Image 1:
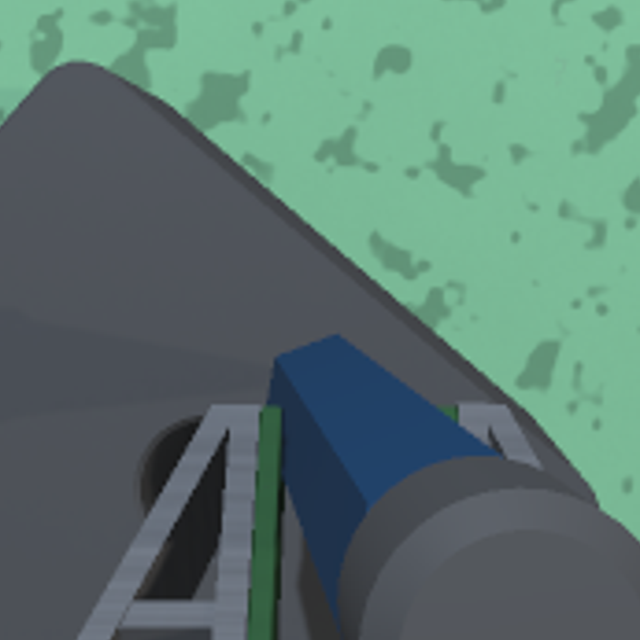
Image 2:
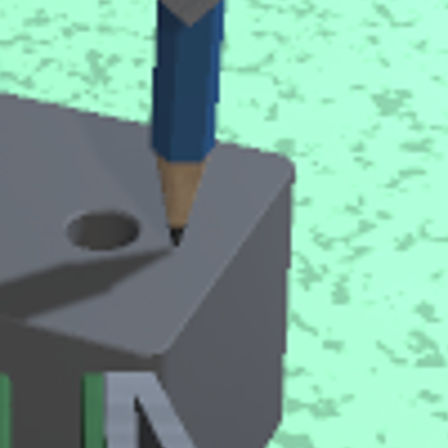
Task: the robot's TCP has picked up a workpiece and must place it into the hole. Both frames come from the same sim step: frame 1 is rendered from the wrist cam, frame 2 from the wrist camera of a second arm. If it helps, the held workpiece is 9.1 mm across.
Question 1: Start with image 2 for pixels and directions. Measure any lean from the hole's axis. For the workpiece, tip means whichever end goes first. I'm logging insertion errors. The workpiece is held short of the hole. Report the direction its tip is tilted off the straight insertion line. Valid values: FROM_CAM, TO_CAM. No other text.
FROM_CAM
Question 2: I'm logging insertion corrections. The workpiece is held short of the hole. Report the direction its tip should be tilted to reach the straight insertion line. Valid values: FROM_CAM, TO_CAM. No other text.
TO_CAM
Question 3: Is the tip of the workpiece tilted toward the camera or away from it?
away
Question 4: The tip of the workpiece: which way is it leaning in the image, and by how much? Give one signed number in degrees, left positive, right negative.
2°
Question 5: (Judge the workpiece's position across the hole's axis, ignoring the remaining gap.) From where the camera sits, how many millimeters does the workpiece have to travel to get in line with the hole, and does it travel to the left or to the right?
10.5 mm, to the left
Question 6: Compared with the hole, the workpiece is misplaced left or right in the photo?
Right
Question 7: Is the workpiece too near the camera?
Yes
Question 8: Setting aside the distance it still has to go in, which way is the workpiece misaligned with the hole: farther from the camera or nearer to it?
Nearer
